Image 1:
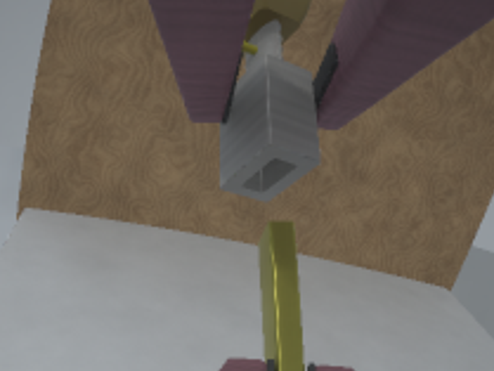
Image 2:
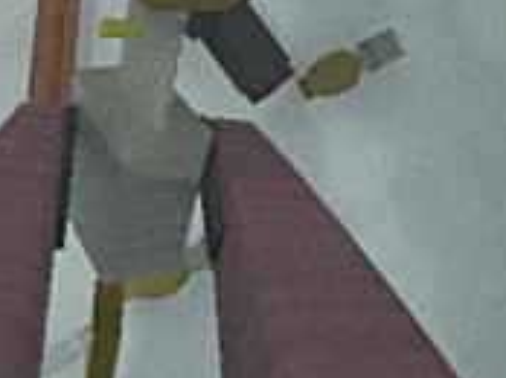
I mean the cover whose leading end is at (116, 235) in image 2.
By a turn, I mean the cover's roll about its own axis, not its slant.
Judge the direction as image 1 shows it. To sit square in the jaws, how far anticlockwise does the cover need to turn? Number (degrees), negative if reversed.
22
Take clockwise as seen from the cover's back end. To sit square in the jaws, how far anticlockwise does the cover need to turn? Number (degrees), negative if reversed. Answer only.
-22
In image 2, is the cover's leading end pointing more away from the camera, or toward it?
Away
